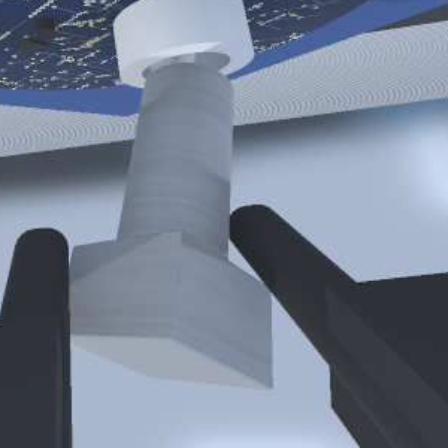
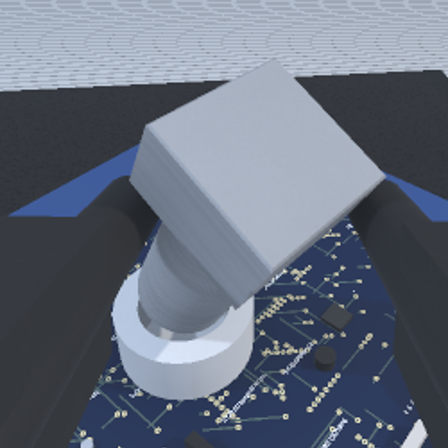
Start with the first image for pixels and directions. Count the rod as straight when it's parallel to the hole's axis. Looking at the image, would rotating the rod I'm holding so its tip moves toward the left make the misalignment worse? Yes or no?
No
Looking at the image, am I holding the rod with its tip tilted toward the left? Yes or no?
No
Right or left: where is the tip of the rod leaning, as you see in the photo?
right
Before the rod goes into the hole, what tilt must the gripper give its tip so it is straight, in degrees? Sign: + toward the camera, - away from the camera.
+25°
